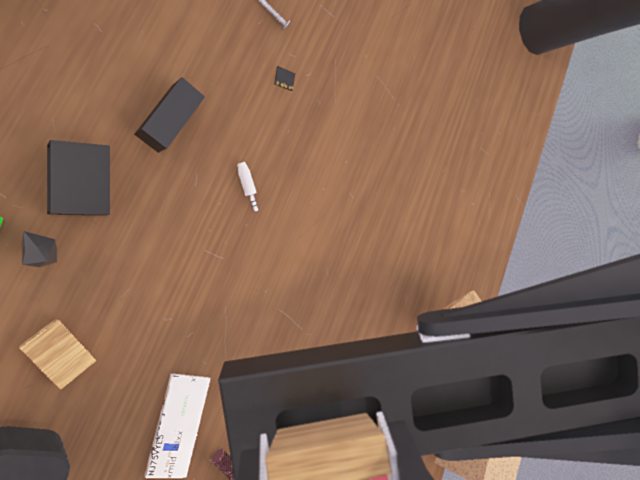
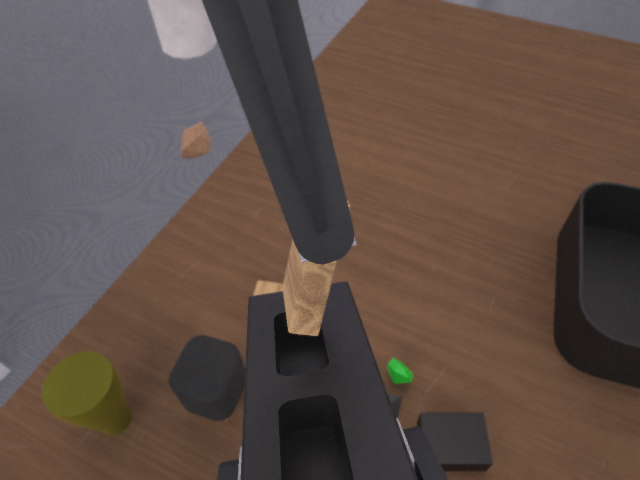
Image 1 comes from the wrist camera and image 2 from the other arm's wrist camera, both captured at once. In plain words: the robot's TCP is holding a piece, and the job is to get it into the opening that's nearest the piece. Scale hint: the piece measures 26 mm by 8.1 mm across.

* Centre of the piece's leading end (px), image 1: [324, 436]
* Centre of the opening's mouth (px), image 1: [330, 425]
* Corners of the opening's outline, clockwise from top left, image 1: [273, 412], [379, 394], [385, 438], [280, 456]
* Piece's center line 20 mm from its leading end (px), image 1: [326, 450]
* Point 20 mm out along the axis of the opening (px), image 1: [337, 462]
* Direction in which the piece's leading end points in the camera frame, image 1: [-0.03, 0.22, 0.98]
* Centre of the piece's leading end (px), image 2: [299, 310]
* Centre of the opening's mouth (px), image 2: [299, 338]
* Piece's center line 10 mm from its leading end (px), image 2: [306, 278]
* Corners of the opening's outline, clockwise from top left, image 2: [273, 313], [317, 306], [330, 368], [276, 378]
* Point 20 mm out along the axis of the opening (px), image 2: [289, 276]
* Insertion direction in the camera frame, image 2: [0.11, 0.91, 0.39]
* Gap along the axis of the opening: 7.9 mm
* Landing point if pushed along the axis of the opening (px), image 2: [302, 333]
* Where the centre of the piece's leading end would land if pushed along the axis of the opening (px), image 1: [322, 422]
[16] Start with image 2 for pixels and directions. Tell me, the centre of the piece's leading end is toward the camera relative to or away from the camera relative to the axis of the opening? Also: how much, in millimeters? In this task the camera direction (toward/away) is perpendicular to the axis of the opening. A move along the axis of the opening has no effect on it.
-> Away, 2.2 mm
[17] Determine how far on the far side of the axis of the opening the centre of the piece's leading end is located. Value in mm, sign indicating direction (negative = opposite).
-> +2.2
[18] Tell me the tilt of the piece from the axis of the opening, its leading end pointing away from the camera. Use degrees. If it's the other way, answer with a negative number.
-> -1
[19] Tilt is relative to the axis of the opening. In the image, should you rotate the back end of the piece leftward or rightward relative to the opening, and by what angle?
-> Leftward, 19°
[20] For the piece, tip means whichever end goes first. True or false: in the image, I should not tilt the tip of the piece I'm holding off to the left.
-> True
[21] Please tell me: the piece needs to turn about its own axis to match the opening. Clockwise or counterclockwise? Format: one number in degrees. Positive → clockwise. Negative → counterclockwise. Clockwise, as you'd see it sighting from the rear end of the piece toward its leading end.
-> +1
